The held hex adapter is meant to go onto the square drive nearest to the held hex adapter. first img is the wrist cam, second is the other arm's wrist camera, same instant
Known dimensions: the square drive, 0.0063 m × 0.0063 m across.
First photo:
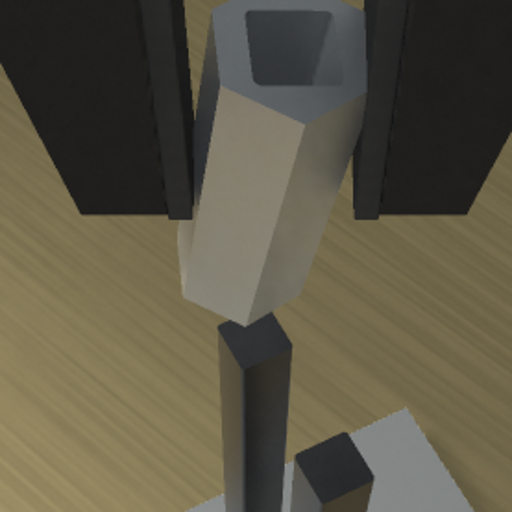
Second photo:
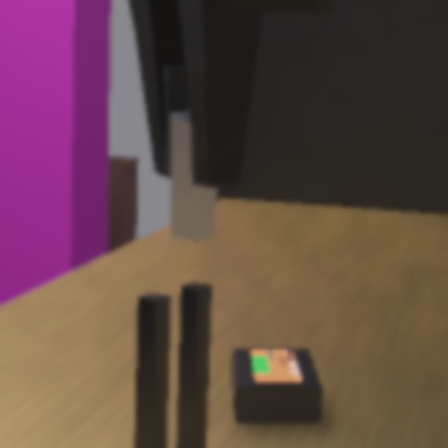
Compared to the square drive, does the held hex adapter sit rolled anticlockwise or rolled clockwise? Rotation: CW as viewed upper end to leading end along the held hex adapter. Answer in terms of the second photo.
clockwise

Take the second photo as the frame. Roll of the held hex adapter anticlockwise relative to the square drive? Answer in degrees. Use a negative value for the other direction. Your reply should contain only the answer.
-21.0

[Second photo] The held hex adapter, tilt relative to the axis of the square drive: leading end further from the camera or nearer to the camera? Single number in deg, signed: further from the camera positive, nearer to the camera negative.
+9.3

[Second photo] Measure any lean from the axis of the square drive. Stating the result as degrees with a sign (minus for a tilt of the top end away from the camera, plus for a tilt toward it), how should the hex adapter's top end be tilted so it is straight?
-9.3°

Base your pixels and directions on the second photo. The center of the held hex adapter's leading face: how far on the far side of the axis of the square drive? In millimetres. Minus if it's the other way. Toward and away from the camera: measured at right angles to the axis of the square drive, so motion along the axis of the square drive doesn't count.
+1.2

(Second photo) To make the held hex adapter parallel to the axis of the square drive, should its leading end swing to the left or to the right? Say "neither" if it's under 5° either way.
neither
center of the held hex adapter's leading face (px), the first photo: (238,267)
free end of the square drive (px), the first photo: (254,336)
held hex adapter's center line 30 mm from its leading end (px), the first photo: (289,65)
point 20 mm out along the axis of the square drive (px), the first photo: (256,223)
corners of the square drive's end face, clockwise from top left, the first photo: (215,326), (267,303), (294,347), (242,370)
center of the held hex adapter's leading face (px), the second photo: (193,233)
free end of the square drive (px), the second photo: (196,285)
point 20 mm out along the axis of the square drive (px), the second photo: (198,212)
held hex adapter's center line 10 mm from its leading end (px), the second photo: (193,198)
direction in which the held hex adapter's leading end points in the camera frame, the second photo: [-0.08, 0.94, 0.32]
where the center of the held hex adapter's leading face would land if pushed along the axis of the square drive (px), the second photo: (191,284)
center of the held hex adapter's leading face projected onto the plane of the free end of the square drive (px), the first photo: (239,341)

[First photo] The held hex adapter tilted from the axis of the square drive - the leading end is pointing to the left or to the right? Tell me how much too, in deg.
left, 7.8°

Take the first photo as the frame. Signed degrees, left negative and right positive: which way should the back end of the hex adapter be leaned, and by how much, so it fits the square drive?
-7.8°
